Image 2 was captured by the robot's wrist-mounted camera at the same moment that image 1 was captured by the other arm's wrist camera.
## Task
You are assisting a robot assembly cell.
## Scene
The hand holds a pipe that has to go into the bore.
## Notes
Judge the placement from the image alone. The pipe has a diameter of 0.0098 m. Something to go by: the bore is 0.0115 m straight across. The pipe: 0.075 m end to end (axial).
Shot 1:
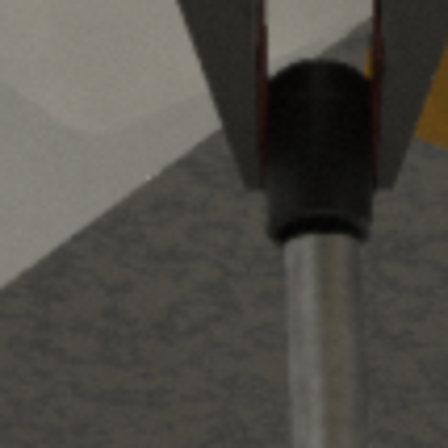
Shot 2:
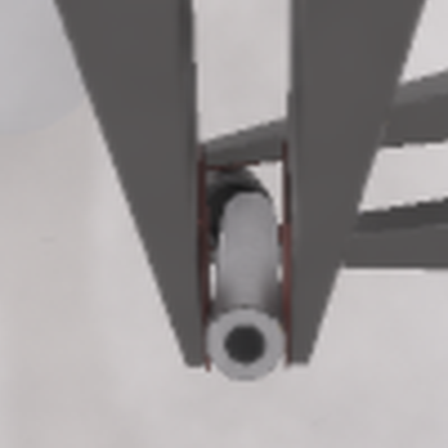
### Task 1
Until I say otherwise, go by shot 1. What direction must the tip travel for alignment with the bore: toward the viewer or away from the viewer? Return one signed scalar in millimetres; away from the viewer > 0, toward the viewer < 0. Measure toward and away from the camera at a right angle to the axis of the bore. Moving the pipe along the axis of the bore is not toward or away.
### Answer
2

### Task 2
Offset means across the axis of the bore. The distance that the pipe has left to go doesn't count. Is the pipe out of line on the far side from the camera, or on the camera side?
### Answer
On the camera side, 2 mm.

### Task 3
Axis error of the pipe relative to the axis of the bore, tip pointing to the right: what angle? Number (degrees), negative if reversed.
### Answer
-2.6

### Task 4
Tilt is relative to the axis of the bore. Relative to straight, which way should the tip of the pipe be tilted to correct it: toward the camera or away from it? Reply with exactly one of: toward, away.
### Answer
away

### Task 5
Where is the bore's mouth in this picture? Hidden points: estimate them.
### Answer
(318, 234)

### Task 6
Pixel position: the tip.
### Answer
(322, 246)

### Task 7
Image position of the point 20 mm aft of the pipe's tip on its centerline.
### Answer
(329, 398)

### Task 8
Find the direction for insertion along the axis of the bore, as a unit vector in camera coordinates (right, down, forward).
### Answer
[0.02, -0.89, 0.45]

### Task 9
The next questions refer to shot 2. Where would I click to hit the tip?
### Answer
(249, 218)

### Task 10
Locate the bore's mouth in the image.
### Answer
(235, 214)

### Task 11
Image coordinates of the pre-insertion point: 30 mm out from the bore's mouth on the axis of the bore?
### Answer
(249, 243)

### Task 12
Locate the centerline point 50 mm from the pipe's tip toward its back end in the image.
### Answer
(247, 291)

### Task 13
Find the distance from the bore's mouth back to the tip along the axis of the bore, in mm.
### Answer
3 mm

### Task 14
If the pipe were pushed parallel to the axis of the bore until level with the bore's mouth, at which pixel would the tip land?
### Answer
(248, 216)

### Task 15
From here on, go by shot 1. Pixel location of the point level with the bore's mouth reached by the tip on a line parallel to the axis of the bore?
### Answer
(322, 227)

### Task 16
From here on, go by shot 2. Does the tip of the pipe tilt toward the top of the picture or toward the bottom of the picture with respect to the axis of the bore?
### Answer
Up
